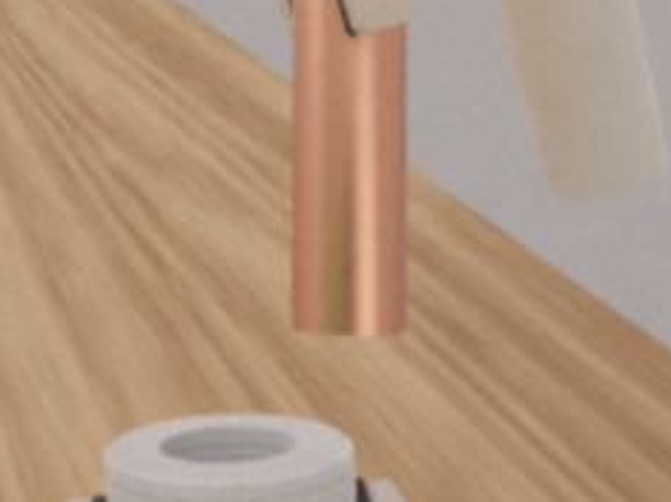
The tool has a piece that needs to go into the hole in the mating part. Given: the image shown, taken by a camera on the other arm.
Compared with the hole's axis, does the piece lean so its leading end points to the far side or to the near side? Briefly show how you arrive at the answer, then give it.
If it were straight, the piece would be seen about 80° from end-on
It's seen about 85° from end-on
Its tail end leans 85 - 80 = 5° to the far side, so its leading end points to the near side
Answer: Near side

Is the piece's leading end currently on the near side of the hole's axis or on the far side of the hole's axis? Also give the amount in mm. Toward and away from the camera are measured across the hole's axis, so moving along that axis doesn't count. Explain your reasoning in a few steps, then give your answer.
Leading end at [349, 330], hole at [227, 443]
Gap along the axis ≈ 7.1 mm
Pushed straight in, it lands at [352, 389]
Its miss has a component of 50.4 px to the far side
Scale that way ≈ 2.26 px/mm
Offset = 50.4 / 2.26 = 22.3 mm
Answer: Far side, 22.3 mm

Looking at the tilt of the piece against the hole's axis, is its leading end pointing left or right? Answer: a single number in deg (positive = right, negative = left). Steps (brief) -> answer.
Leading end at [349, 330]
30 mm back along its center line: [349, 79]
If it were straight, that would be at [335, 78]
The difference has a component of 15.0 px right
At about 8.47 px/mm, that's 15.0 / 8.47 = 1.8 mm
Its tail end leans asin(1.8 / 30) = 3° that way, so its leading end points left
Answer: -3

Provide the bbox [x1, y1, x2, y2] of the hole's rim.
[158, 426, 296, 463]

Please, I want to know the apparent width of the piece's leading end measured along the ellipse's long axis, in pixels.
116 px

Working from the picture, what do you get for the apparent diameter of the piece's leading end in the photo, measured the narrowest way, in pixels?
10 px

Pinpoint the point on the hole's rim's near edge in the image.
[224, 463]

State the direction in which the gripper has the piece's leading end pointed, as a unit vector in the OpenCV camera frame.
[-0.01, 1.00, -0.08]

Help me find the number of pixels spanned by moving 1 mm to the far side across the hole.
2.7
